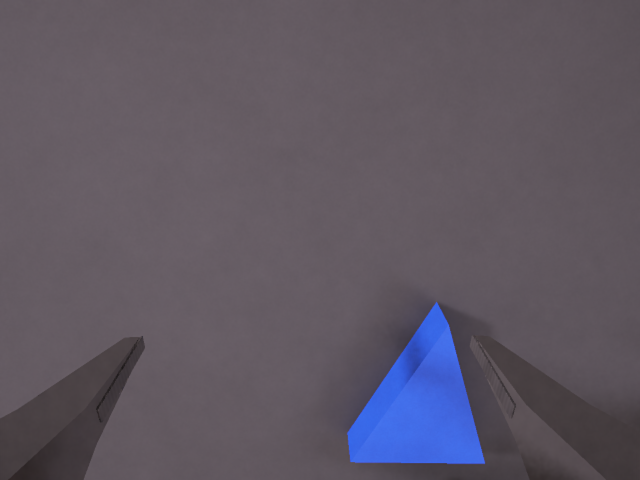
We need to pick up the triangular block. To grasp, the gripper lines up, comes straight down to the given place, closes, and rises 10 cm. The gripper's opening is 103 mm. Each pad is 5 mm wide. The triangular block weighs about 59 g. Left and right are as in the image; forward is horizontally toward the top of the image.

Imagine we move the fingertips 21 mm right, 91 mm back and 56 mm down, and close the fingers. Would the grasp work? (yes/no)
no
